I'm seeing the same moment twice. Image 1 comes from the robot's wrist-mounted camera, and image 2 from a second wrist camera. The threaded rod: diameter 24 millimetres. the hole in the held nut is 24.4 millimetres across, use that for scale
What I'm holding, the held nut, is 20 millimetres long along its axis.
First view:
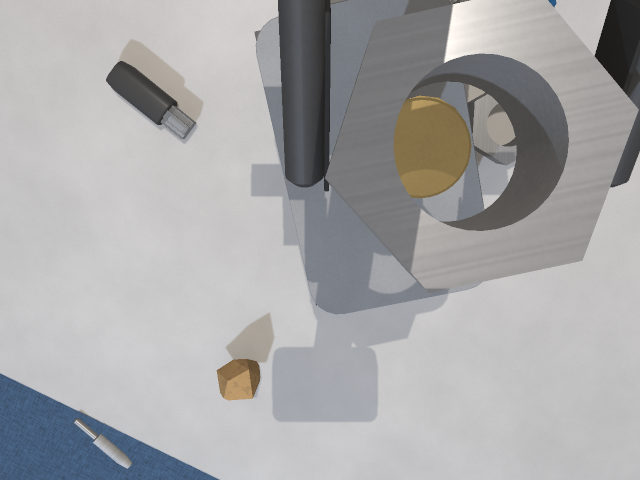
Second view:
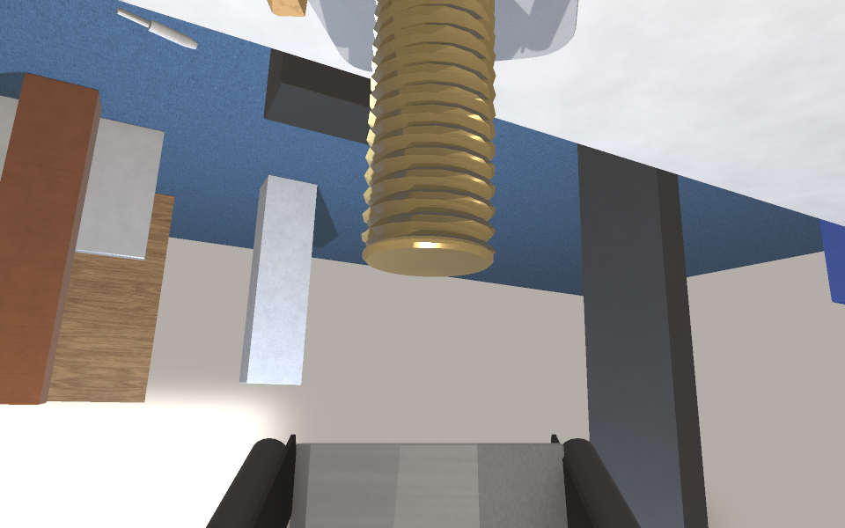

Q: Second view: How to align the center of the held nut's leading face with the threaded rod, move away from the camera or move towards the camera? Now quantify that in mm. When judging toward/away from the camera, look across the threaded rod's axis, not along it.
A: away, 0.2 mm
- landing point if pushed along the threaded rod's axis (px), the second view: (427, 263)
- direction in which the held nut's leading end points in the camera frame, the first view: [0.00, -0.10, 1.00]
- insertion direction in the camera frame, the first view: [0.03, -0.19, 0.98]
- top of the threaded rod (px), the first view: (421, 148)
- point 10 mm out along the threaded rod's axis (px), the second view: (426, 320)
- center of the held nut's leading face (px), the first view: (447, 152)
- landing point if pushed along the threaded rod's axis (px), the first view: (421, 148)
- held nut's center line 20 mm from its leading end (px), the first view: (480, 143)
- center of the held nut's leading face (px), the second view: (422, 443)
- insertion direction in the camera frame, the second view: [0.03, -0.97, 0.23]

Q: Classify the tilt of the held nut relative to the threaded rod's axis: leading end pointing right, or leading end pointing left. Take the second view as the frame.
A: left
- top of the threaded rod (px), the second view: (427, 263)

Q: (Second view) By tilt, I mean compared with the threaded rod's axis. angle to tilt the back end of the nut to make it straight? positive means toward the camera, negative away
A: -5°
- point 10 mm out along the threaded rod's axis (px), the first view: (428, 149)
